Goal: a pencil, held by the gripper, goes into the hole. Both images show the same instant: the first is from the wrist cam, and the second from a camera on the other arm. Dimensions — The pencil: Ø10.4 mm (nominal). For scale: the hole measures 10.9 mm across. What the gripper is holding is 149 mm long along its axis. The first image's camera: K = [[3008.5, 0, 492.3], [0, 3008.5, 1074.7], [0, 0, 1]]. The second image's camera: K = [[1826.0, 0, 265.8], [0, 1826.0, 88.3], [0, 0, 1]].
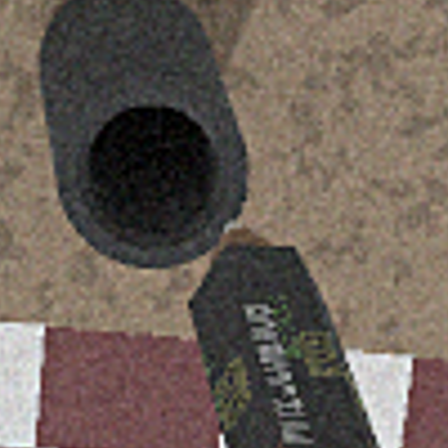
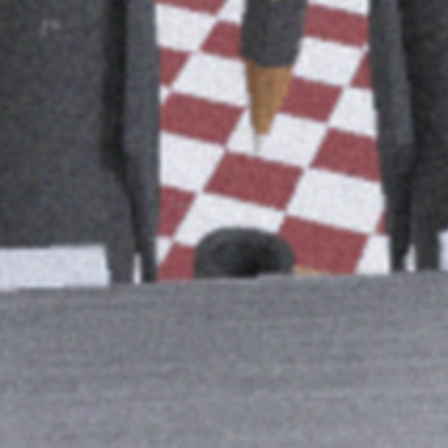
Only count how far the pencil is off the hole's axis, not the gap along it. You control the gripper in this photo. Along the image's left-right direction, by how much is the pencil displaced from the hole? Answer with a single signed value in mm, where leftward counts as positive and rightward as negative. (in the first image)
-5.0 mm
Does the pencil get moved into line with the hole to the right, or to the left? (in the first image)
left
